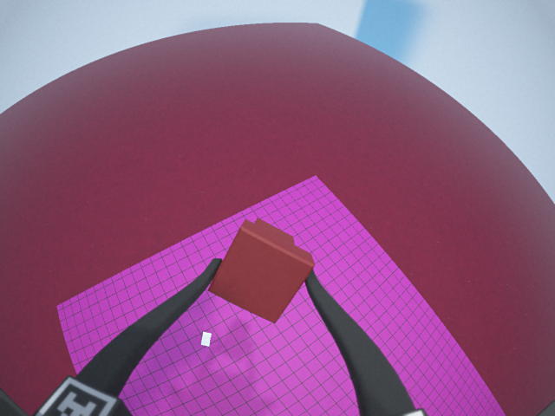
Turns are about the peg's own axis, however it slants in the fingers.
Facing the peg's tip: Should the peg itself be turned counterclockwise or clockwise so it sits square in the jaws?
clockwise
